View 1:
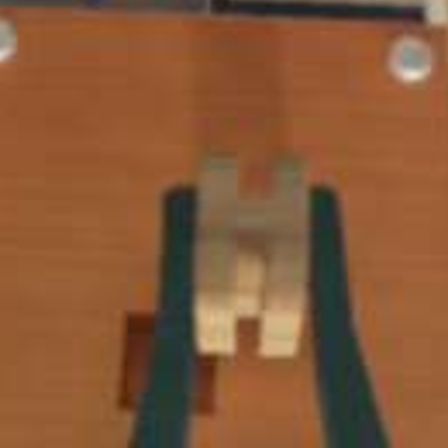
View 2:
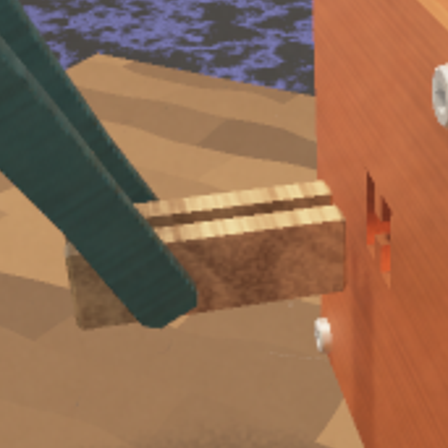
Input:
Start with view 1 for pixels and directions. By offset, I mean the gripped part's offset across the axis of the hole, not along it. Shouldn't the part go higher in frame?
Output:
No
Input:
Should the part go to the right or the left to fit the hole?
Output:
It should go to the left.
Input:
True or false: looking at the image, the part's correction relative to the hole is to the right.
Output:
False
